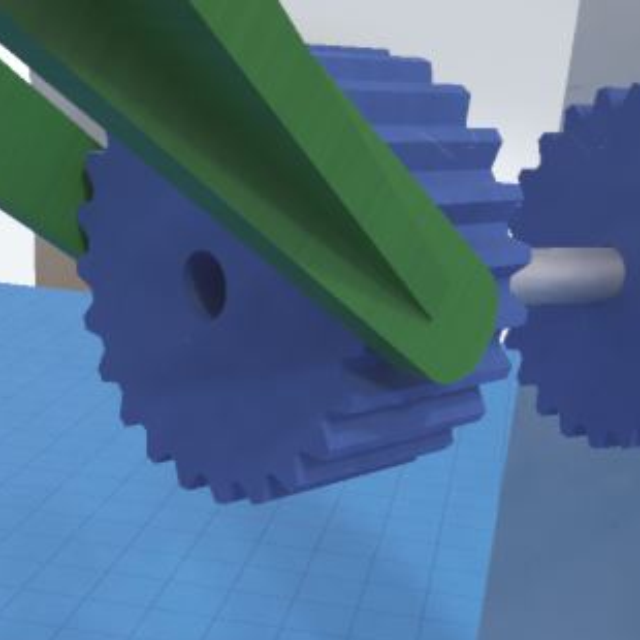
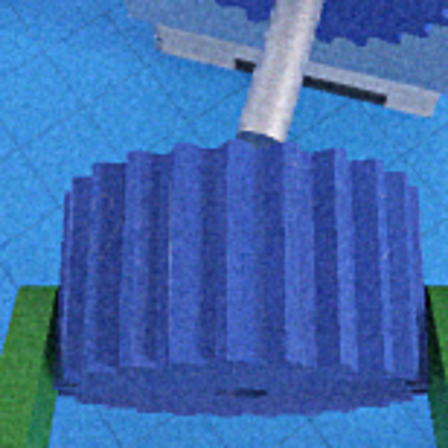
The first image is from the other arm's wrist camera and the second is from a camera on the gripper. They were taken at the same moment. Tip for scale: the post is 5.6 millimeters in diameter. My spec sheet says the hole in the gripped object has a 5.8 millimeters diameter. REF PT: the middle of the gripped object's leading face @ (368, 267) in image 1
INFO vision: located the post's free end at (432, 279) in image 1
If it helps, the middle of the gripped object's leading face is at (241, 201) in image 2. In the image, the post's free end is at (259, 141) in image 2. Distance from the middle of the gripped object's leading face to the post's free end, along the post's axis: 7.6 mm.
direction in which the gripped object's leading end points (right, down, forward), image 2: [0.00, -0.93, 0.37]
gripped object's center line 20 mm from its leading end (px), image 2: (241, 390)
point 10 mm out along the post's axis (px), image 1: (345, 282)
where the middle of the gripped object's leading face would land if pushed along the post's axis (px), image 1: (433, 266)
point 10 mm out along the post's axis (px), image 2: (236, 225)
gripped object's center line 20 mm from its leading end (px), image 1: (206, 285)
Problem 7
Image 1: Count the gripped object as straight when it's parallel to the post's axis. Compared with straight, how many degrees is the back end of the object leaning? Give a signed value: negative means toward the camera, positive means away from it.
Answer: -14.7°
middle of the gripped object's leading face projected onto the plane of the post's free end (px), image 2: (259, 137)
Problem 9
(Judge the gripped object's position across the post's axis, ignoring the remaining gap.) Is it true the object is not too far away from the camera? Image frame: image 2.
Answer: Yes
